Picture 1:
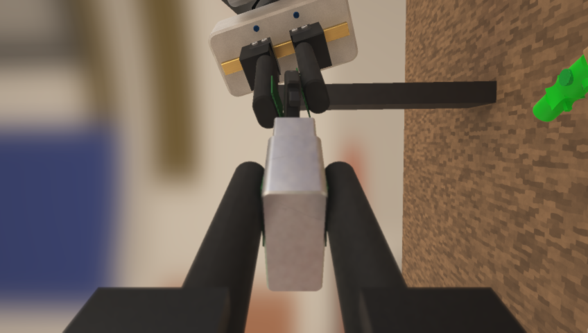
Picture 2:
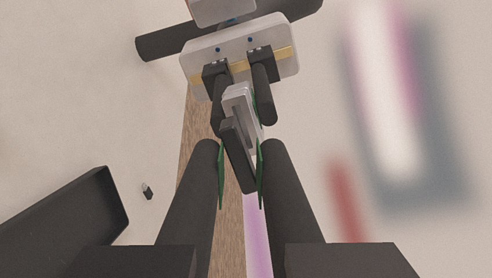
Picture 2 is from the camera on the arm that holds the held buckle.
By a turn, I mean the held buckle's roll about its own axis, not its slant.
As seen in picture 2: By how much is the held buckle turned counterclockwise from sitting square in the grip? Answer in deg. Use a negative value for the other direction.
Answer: 19
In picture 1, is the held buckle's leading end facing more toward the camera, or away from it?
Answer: Toward
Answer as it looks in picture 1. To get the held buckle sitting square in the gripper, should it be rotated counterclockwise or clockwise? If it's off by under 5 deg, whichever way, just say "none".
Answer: Counterclockwise
